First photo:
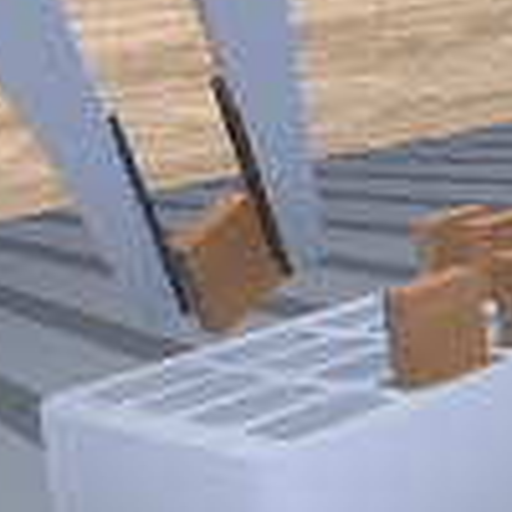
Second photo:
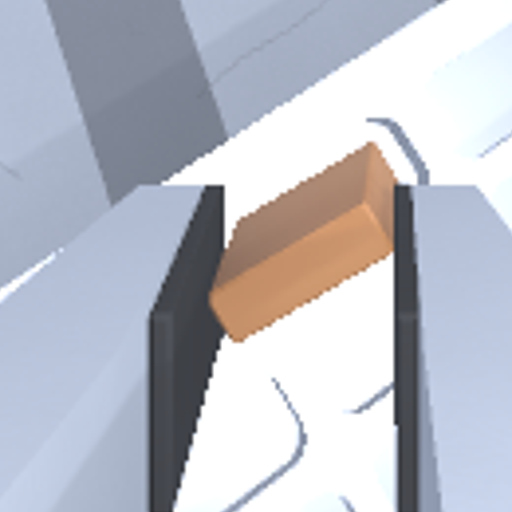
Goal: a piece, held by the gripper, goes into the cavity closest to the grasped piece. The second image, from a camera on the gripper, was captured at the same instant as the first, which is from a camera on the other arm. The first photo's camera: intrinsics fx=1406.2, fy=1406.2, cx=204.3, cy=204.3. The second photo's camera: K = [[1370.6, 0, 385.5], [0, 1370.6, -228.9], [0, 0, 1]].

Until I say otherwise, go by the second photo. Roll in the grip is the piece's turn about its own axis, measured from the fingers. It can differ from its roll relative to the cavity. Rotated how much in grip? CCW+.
+31°

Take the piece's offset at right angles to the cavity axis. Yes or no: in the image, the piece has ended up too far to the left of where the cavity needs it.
Yes

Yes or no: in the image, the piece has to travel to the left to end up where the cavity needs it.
No

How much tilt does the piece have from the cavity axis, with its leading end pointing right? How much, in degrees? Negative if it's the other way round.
13

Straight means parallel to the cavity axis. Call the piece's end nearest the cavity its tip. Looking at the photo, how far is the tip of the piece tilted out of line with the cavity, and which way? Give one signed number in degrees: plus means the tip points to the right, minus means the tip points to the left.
13°

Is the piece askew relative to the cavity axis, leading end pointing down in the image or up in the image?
up

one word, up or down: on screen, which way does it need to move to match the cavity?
up

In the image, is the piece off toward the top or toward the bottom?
Bottom

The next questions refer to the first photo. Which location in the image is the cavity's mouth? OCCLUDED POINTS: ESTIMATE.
(265, 346)

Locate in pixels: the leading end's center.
(242, 306)

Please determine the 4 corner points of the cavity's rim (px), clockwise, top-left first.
(198, 359), (291, 329), (330, 334), (236, 365)

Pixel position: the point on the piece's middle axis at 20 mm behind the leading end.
(207, 218)

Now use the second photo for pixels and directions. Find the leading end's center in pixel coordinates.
(317, 200)

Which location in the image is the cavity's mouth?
(332, 202)

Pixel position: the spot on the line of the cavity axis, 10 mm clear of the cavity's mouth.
(350, 193)

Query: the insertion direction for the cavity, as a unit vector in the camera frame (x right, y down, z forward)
[-0.22, 0.38, 0.90]

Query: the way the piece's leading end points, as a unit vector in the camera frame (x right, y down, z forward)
[0.03, -0.02, 1.00]

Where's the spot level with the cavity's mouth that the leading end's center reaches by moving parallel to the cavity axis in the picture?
(304, 207)

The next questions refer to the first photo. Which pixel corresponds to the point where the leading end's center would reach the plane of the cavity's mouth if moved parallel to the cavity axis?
(248, 349)
